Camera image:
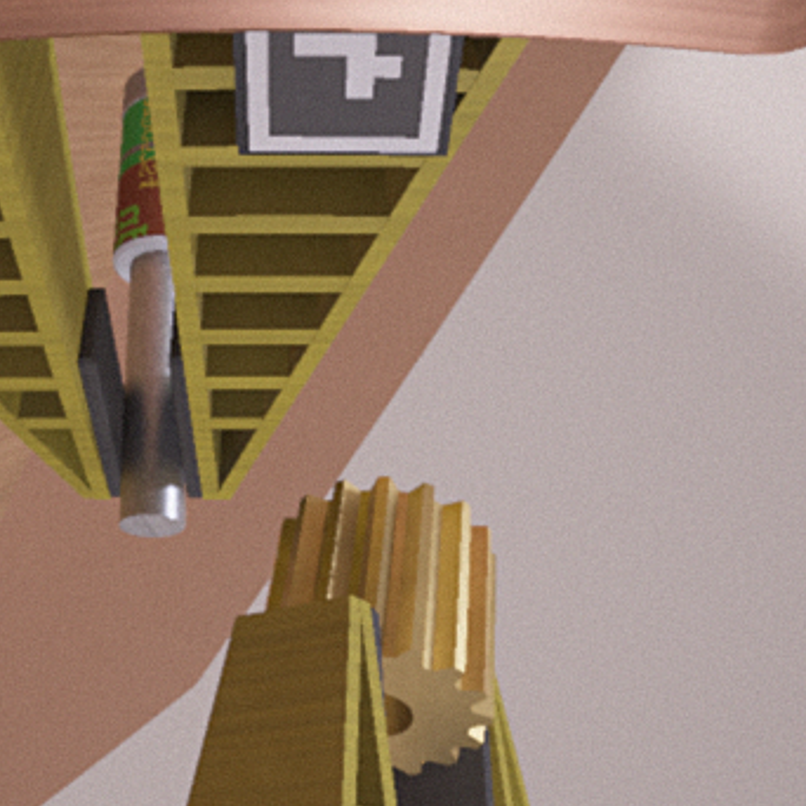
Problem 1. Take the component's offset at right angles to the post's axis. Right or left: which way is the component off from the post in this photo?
It's off to the right.
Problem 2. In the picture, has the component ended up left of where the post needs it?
No
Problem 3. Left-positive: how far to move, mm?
27.2 mm
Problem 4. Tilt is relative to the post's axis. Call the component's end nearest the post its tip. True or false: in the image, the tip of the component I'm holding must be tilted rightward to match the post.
False
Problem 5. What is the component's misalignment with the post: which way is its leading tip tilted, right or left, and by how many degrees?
Right, 10 degrees
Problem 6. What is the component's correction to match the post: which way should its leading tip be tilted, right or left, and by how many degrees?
Left, 10 degrees
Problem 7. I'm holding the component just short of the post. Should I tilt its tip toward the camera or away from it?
Toward the camera.
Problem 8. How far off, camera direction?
16.1 mm too close to the camera.
